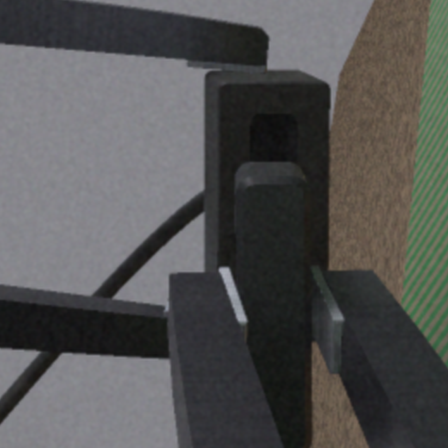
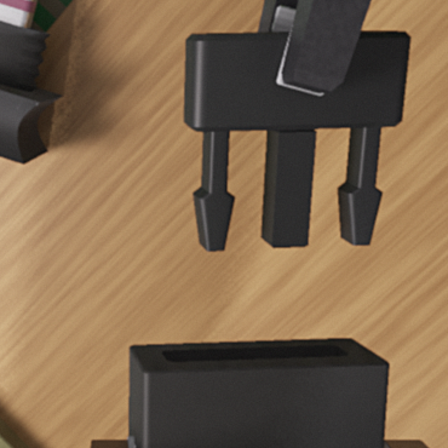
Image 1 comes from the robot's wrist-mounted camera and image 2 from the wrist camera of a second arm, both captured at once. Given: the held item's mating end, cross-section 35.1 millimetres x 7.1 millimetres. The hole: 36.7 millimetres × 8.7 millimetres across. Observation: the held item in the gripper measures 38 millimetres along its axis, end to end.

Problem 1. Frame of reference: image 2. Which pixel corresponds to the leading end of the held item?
(283, 243)

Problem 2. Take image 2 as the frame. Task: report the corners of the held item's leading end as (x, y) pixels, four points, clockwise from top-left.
(198, 242), (356, 236), (371, 245), (207, 251)

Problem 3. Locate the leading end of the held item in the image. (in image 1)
(266, 260)

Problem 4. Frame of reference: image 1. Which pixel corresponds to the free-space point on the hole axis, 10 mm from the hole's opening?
(281, 223)

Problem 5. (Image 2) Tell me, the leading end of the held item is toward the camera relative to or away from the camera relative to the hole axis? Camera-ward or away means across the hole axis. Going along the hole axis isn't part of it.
Toward

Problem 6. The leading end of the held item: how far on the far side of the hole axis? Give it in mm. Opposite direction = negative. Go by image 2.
-3.2

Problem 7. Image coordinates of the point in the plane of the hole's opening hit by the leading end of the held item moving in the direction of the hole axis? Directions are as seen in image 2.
(279, 358)

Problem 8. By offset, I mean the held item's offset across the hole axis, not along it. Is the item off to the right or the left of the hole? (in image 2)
It's off to the right.

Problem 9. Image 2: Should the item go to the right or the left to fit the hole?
It should go to the left.

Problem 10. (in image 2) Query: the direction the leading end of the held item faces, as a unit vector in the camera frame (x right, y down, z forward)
[0.01, 0.94, 0.33]

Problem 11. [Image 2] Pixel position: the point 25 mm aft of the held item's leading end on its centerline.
(292, 110)

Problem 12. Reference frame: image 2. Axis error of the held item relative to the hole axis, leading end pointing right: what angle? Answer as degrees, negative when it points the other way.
-1

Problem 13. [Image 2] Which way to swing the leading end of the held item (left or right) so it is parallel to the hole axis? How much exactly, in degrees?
Right, 1°

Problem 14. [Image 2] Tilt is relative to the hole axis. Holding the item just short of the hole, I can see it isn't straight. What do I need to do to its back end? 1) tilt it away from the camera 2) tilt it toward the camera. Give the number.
1

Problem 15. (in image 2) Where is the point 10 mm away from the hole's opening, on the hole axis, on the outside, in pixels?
(256, 304)

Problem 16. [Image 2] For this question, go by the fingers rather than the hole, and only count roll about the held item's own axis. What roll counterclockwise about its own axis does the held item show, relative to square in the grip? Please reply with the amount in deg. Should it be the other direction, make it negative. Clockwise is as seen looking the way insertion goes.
1

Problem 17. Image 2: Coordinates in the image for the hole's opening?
(254, 353)

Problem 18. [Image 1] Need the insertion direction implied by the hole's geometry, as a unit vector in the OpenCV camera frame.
[0.04, -0.09, 1.00]

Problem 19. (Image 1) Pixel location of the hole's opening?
(273, 212)

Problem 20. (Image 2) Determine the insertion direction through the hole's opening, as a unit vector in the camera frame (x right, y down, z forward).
[0.01, 0.97, 0.23]

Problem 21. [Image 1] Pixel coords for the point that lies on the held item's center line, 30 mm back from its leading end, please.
(272, 303)

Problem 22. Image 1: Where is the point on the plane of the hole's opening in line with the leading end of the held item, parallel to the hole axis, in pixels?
(249, 232)

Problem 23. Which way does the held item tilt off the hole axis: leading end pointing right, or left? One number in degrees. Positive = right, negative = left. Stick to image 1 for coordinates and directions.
6

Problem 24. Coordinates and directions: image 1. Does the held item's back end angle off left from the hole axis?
Yes

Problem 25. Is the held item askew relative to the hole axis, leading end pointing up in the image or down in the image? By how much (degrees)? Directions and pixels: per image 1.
Down, 1°
